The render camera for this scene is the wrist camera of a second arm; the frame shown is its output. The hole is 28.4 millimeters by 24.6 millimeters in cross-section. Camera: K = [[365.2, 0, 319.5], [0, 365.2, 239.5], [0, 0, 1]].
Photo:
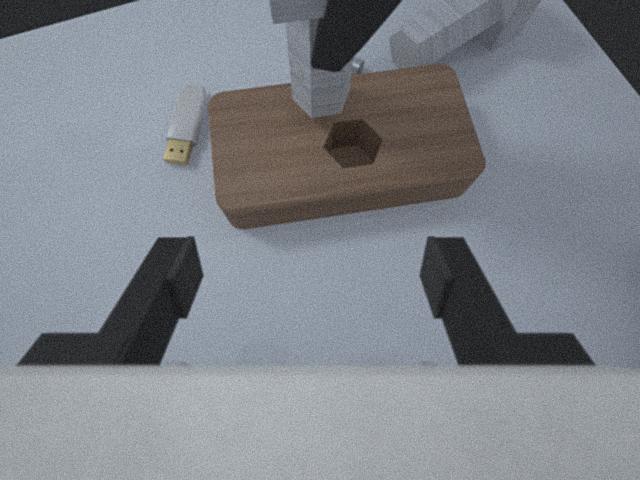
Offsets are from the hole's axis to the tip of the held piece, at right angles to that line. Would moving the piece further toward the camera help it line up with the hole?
Yes

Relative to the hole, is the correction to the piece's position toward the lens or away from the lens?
Toward the lens

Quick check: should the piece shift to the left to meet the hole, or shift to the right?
It should shift to the right.

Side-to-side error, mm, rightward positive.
-17 mm

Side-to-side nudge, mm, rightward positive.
17 mm
